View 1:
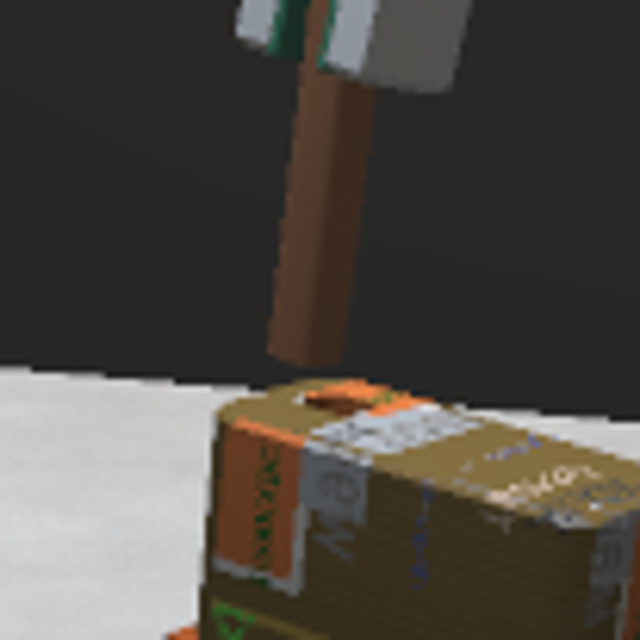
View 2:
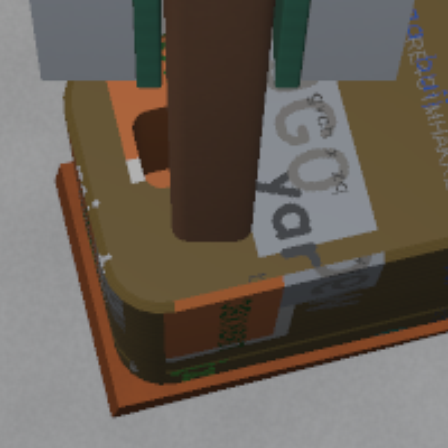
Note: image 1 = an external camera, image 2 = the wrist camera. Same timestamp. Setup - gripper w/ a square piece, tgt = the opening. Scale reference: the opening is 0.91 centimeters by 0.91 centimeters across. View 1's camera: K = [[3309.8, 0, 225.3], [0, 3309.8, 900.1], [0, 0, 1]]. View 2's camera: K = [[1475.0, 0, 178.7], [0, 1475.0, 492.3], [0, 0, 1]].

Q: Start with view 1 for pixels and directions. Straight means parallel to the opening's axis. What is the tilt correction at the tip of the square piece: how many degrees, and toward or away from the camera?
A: 2° away from the camera
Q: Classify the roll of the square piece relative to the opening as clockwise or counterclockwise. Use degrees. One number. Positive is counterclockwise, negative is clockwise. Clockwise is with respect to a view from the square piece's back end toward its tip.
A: -14
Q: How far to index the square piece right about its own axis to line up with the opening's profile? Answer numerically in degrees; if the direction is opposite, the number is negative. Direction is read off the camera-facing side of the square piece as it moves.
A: 14
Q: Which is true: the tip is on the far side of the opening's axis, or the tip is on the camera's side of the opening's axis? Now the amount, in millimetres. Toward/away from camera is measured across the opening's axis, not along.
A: camera's side, 9.2 mm
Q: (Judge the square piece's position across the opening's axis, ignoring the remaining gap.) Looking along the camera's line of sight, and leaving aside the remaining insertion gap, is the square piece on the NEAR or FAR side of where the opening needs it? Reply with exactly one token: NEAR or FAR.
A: NEAR
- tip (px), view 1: (304,357)
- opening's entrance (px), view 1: (338,404)
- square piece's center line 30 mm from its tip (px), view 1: (331,139)
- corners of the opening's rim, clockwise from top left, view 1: (293,402), (331,391), (383,406), (345,417)
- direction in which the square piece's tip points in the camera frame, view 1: [-0.11, 0.92, 0.38]
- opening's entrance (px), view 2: (178,143)
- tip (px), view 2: (211,203)
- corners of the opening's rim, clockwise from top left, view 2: (128,114), (209,96), (228,172), (147,191)
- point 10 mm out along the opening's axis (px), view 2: (178,105)
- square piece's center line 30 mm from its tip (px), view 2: (216,58)
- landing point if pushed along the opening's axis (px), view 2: (210,232)
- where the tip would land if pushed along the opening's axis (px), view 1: (298,419)
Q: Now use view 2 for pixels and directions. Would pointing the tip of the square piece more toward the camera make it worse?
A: Yes
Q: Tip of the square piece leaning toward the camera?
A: Yes
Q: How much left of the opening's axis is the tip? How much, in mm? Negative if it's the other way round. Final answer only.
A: -3.7
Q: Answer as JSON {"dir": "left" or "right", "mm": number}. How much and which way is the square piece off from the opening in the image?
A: {"dir": "right", "mm": 3.7}
